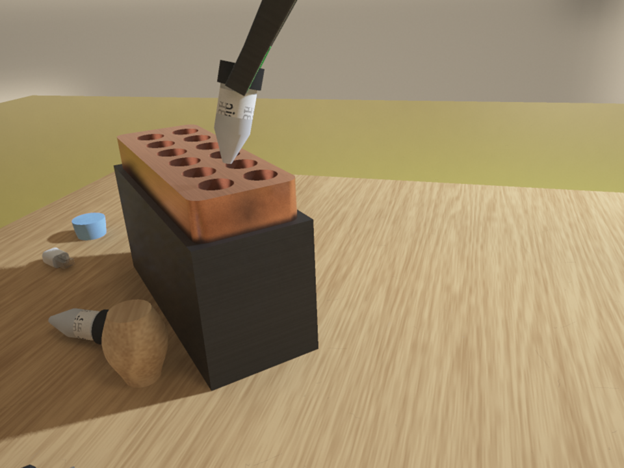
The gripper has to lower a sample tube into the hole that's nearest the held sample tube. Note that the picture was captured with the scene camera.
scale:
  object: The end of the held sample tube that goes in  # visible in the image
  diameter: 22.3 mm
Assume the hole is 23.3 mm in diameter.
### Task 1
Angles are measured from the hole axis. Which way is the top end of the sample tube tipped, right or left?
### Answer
It's tipped right.
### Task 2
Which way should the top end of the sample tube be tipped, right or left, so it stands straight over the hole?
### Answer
It should be tipped left.
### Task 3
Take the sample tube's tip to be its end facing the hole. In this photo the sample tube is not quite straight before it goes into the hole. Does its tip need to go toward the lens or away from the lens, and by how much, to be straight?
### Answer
Away from the lens, 6°
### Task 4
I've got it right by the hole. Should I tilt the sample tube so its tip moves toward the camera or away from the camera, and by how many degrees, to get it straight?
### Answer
Tip away from the camera, 6°
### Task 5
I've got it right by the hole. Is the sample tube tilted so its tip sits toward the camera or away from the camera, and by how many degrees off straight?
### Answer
Tip toward the camera, 6°
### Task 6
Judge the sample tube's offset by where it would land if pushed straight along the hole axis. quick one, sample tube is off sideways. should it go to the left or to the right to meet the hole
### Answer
to the left
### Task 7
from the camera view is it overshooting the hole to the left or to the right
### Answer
to the right
